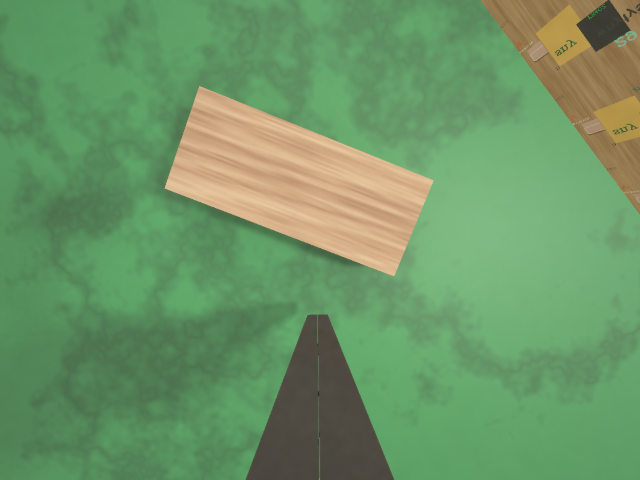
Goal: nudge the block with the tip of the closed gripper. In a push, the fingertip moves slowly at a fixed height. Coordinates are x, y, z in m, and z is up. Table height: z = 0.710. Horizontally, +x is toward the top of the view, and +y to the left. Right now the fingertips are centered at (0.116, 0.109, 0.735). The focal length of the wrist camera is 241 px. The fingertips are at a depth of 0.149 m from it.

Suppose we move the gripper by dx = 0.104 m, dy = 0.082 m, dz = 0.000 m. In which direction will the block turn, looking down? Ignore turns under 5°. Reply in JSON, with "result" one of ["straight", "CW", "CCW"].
{"result": "CW"}

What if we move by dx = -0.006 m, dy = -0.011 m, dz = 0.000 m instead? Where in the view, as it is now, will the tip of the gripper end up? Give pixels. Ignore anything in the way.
(335, 329)

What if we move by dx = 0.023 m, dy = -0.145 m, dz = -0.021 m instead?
(523, 274)
